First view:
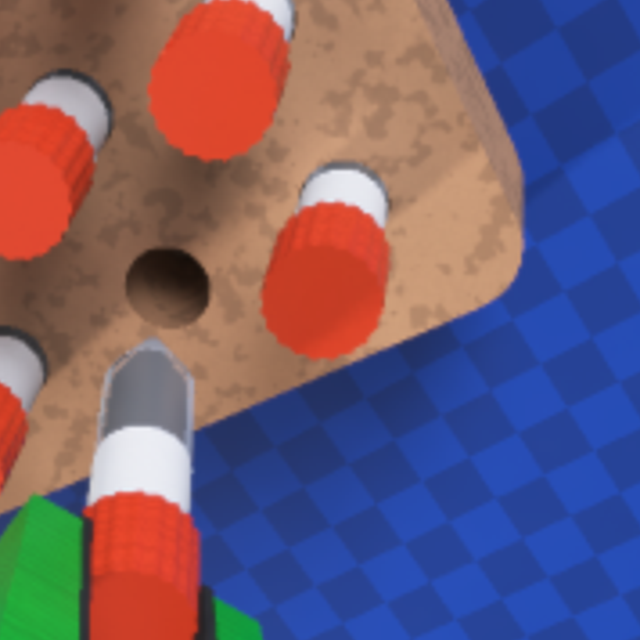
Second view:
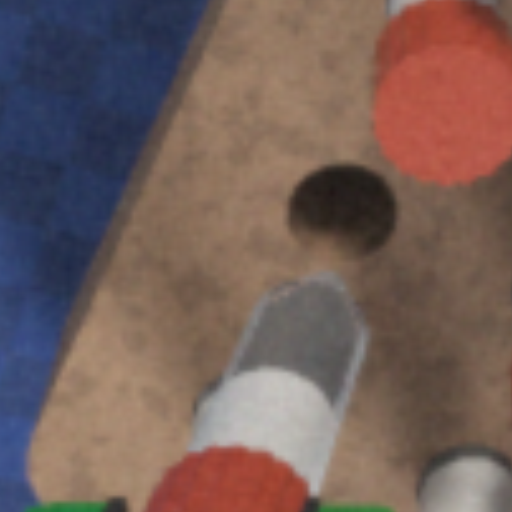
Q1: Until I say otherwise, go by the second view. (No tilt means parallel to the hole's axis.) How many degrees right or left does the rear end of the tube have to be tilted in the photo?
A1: 9° right.
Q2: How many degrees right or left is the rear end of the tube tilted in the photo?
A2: 9° left.
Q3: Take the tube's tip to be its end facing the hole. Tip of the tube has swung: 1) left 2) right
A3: 2
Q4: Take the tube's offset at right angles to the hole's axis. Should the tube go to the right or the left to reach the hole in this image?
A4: The right
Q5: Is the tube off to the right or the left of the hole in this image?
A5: The left
